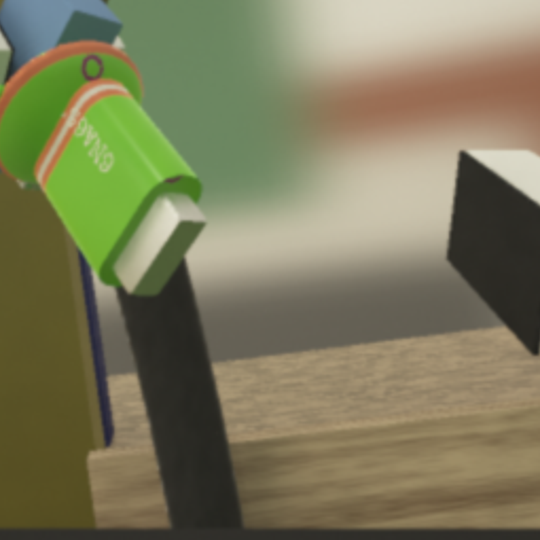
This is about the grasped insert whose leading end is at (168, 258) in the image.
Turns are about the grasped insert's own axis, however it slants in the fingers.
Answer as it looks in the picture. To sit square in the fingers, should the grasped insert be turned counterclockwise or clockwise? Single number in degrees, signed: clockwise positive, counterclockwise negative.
-15
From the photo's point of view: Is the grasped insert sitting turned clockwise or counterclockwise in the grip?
clockwise
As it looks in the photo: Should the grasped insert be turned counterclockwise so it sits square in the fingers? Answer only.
yes
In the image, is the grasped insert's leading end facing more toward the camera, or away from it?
toward
